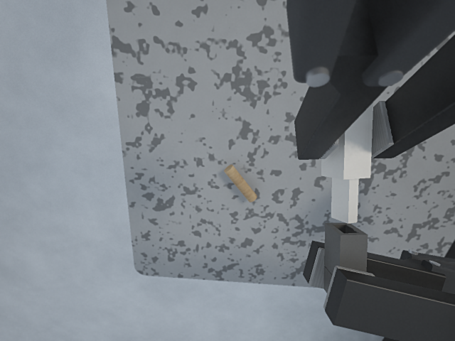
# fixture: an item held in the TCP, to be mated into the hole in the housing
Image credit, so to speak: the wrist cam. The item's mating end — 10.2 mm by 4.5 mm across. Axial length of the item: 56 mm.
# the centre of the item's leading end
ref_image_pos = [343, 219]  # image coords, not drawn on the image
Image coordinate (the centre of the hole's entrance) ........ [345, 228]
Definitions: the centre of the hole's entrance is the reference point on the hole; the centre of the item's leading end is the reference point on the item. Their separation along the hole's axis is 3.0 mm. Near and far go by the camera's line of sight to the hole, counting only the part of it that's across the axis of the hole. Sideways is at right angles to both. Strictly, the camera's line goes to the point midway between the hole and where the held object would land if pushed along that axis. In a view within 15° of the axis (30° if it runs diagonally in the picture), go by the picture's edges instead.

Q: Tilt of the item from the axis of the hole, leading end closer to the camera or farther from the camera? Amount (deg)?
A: Closer, 0.3°

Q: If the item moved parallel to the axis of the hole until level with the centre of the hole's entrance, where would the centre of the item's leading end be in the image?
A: [343, 227]

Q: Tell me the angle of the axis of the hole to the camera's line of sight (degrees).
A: 73.3°

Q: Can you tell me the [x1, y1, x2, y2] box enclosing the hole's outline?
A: [332, 224, 358, 233]

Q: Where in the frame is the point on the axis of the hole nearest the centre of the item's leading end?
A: [345, 221]

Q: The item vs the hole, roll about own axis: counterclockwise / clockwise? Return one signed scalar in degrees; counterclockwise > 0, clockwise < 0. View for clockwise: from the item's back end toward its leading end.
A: 17.6

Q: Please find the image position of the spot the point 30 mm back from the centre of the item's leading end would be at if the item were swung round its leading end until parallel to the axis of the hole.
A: [345, 147]

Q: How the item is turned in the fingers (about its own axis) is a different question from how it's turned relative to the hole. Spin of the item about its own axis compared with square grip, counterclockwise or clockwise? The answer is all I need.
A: Counterclockwise
